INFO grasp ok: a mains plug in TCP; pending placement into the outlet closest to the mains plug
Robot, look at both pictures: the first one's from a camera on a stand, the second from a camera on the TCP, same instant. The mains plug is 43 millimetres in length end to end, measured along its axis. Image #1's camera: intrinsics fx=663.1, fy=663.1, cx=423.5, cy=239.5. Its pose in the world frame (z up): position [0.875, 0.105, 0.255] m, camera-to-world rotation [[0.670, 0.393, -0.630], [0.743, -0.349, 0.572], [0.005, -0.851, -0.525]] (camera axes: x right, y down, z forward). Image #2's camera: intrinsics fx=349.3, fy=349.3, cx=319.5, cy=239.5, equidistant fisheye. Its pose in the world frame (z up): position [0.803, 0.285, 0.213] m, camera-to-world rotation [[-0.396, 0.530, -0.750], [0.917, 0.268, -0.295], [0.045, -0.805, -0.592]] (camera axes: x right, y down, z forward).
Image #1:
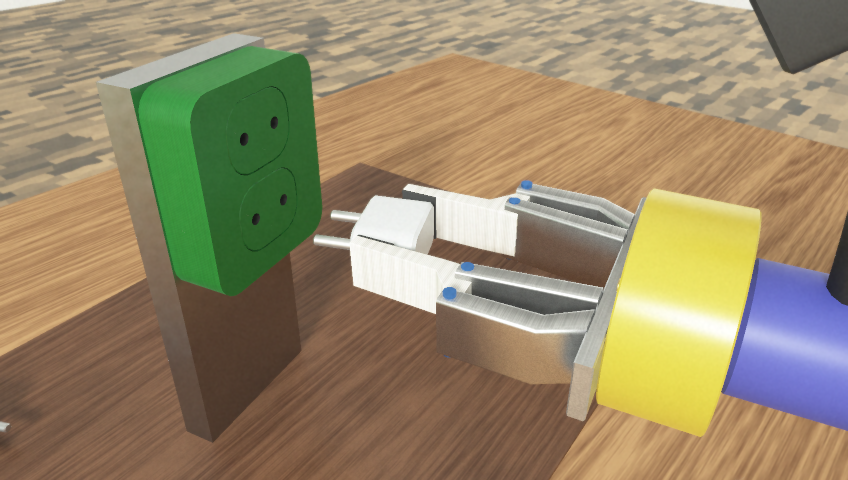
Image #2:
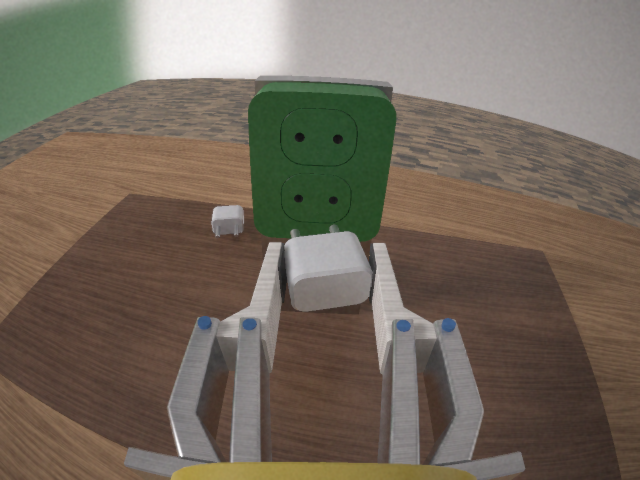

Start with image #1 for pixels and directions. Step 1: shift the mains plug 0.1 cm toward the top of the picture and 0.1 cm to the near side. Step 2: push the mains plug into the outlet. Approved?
Not yet. Swing the mains plug's rear end 7° toward the bottom of the picture and 10° to the near side, pivoting on its leading end. Roll it 3° clockwise, as seen from its rear end. Then make that move, and push it straight in.
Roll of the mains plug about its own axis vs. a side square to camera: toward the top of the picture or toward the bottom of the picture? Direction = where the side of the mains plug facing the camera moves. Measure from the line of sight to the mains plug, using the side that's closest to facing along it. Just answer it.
down
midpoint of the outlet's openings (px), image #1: x=270, y=209
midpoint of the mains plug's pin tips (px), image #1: x=323, y=226
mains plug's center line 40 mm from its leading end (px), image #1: x=418, y=239
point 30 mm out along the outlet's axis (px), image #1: x=330, y=225
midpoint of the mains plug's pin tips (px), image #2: x=314, y=229
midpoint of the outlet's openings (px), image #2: x=315, y=199
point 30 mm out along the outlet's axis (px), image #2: x=314, y=230
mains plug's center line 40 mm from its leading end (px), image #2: x=331, y=286
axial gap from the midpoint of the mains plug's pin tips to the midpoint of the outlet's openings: 2.7 cm
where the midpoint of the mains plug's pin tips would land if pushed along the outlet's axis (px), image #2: x=316, y=202
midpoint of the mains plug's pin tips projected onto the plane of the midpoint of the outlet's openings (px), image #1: x=270, y=212
